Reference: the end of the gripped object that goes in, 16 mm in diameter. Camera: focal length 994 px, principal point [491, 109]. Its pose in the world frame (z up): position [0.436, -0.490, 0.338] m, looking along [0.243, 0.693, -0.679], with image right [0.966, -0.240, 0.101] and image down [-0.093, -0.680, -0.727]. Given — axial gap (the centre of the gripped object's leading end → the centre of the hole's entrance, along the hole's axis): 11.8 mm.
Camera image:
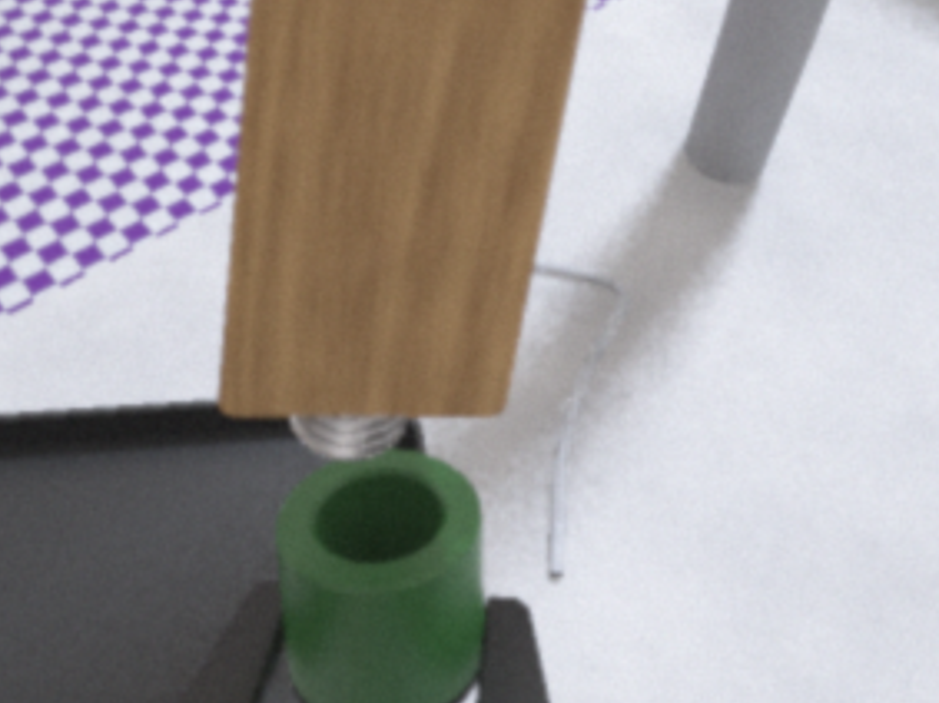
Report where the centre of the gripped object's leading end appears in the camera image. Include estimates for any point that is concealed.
[349, 412]

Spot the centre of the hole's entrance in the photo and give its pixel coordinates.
[379, 512]

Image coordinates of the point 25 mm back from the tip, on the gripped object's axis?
[367, 279]

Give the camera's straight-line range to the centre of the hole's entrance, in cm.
14.2 cm

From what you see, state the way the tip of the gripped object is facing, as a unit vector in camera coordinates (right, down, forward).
[-0.17, 0.81, 0.57]

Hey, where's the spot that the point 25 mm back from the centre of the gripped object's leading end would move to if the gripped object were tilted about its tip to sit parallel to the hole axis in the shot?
[337, 241]

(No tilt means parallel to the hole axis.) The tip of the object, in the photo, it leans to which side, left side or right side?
left

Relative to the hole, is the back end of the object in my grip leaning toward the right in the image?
Yes

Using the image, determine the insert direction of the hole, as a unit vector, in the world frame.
[0.00, -0.44, -0.90]

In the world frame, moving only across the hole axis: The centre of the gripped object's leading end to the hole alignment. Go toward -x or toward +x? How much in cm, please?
0.25 cm +x

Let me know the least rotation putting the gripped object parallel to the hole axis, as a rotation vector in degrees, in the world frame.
[-19, -5, 3]

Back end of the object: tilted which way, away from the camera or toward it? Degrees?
Toward the camera, 19°

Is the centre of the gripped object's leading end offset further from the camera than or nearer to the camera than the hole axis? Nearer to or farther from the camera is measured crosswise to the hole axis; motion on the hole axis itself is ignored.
further

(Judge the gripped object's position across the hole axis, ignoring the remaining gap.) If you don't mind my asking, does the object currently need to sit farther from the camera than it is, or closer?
closer

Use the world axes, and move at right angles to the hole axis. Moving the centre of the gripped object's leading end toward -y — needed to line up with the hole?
yes
